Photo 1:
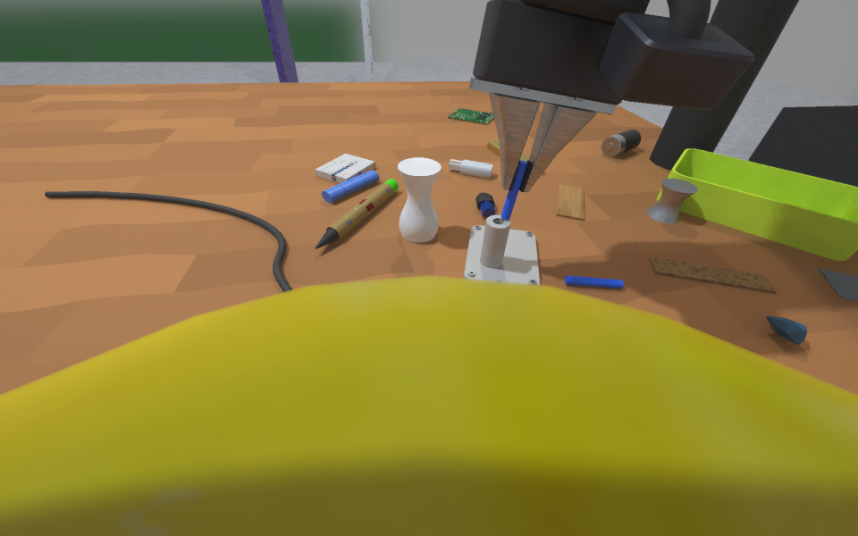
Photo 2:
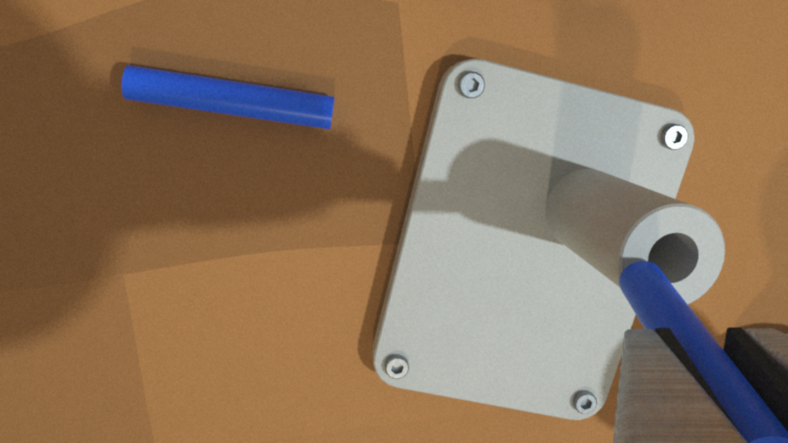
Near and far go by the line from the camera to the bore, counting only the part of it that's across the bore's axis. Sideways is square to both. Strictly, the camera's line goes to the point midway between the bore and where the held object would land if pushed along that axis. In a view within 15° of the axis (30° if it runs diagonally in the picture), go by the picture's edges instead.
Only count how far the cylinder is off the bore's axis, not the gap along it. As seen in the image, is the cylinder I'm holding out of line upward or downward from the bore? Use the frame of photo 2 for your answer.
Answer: downward

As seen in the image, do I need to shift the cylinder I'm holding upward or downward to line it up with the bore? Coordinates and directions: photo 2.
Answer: upward

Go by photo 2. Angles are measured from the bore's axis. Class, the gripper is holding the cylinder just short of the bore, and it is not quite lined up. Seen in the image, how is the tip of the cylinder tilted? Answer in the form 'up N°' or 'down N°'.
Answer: up 11°

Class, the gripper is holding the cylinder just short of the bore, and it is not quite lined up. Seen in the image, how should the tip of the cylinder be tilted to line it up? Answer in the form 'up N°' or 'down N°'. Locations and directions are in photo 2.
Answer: down 11°

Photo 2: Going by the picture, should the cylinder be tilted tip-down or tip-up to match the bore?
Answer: tip-down

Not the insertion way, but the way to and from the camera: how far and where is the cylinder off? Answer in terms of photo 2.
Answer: 3.0 mm too close to the camera

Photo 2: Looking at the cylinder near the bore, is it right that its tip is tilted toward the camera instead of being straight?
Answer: No
